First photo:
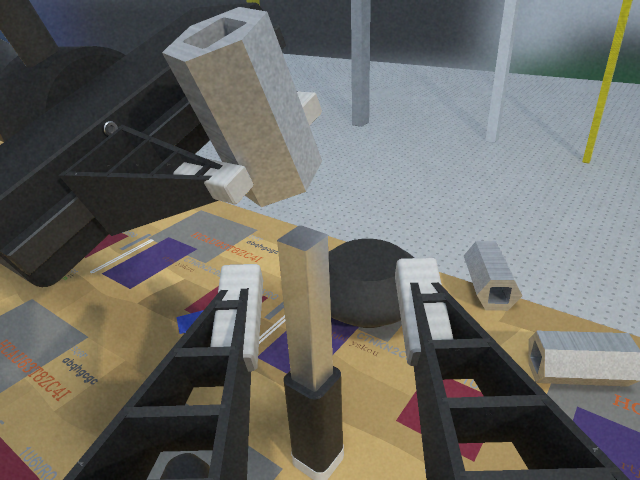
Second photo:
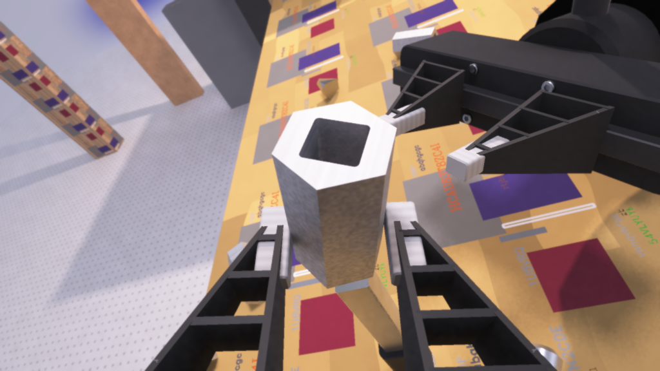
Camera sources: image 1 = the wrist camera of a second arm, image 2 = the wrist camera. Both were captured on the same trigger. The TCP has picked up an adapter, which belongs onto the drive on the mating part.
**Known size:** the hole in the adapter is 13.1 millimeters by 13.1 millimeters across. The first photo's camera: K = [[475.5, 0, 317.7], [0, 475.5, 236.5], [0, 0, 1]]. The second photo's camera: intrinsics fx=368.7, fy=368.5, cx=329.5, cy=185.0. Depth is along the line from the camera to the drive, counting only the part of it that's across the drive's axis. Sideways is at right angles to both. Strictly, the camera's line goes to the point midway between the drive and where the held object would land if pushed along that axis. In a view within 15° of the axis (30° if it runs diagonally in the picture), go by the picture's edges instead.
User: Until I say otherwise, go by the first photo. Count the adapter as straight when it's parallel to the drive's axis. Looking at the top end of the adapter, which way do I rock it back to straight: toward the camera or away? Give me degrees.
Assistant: Away from the camera, 13°

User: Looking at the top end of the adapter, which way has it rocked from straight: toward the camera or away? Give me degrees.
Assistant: Toward the camera, 13°

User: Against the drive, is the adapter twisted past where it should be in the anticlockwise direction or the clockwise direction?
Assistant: clockwise

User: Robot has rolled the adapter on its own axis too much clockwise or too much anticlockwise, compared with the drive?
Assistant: clockwise

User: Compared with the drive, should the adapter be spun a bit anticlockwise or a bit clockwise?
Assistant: anticlockwise

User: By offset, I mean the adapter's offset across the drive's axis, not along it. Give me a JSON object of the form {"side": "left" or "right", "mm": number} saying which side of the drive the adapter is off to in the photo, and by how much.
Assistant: {"side": "left", "mm": 5.6}

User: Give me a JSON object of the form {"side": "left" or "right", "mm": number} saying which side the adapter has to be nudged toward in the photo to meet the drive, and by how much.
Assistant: {"side": "right", "mm": 5.6}

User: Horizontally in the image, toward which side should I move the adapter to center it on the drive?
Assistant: The right.

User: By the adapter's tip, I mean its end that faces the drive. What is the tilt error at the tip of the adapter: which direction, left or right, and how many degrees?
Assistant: Right, 16°

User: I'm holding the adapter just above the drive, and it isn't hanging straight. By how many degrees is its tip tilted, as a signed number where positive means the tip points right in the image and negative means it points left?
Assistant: 16°

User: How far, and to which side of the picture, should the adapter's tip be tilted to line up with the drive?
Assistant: 16° to the left
